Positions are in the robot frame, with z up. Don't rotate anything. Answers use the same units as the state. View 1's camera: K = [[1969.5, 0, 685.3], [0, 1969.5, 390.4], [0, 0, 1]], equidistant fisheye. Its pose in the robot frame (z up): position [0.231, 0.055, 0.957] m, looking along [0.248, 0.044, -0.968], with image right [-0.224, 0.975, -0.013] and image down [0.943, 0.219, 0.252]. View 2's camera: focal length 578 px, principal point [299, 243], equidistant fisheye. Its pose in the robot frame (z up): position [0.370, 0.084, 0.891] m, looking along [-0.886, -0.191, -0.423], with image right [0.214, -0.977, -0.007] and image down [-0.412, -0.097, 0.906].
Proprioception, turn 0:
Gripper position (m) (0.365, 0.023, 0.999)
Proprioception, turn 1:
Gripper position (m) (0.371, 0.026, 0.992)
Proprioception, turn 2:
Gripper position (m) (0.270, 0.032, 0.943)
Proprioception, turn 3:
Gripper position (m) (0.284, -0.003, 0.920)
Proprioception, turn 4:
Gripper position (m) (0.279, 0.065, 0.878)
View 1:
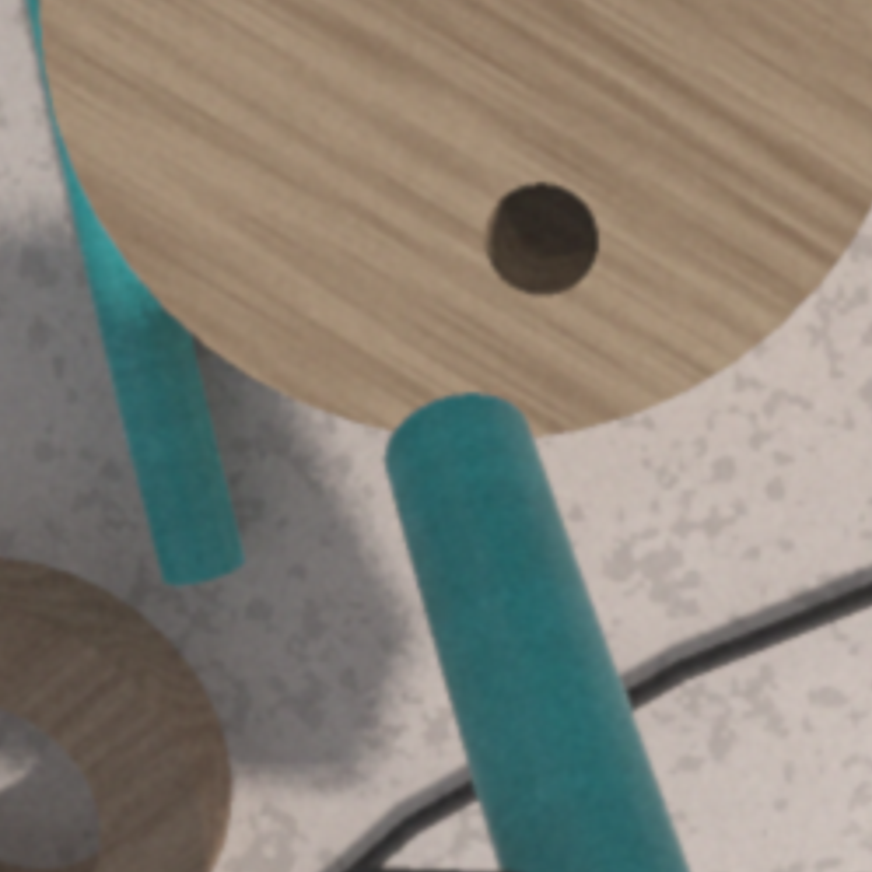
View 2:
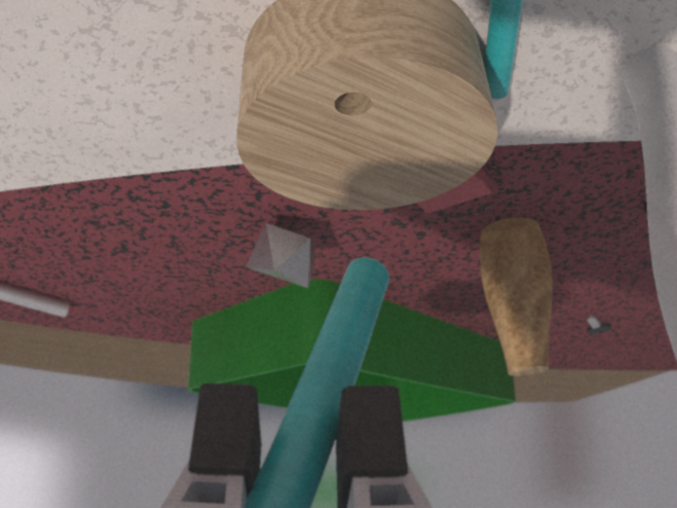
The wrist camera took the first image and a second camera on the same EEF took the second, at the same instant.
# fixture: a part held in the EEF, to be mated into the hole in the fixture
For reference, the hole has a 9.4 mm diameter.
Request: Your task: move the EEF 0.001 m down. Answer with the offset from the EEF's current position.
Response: (0.000, 0.000, -0.001)
